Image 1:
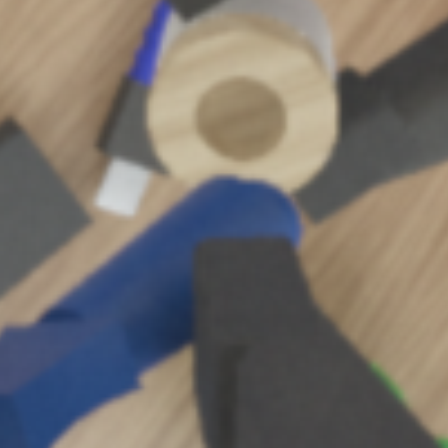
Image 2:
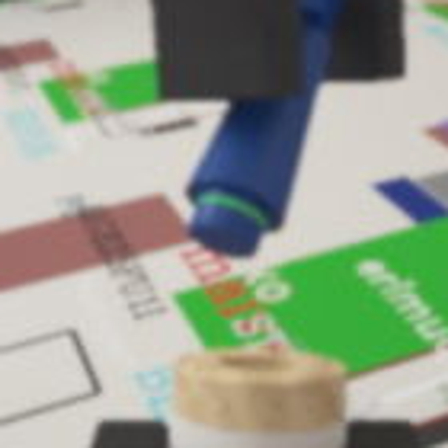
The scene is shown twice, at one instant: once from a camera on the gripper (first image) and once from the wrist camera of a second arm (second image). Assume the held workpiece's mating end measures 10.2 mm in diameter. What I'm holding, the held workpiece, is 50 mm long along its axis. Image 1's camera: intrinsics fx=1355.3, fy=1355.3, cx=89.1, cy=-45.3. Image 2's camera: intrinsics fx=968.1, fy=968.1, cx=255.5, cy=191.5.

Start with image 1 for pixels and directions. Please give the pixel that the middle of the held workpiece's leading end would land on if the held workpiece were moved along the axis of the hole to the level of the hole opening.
[267, 155]

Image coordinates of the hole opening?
[240, 119]

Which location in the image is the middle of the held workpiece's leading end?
[264, 218]

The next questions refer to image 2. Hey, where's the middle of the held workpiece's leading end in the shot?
[221, 243]

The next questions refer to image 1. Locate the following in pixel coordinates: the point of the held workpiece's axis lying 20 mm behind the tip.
[164, 289]

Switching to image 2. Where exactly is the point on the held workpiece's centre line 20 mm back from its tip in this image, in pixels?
[267, 122]

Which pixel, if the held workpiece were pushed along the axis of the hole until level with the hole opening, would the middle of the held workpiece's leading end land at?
[216, 361]

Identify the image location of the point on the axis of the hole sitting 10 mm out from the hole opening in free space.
[263, 290]

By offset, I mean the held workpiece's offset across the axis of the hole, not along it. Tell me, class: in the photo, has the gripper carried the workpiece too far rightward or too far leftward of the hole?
It has carried it too far leftward.

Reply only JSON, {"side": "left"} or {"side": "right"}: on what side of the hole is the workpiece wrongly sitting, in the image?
{"side": "left"}

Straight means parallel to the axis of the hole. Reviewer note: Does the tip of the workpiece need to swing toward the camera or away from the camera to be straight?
The tip needs to swing 26° away from the camera.

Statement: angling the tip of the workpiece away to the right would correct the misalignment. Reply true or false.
true

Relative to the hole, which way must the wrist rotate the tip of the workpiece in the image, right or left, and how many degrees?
Right, 17 degrees

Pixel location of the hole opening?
[260, 363]

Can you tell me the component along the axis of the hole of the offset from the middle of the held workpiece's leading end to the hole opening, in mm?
16.2

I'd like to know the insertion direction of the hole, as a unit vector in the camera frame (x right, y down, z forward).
[-0.04, 1.00, 0.00]

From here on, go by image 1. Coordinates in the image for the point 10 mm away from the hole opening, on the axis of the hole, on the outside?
[237, 154]

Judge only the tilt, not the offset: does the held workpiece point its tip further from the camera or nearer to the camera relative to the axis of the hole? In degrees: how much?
0°
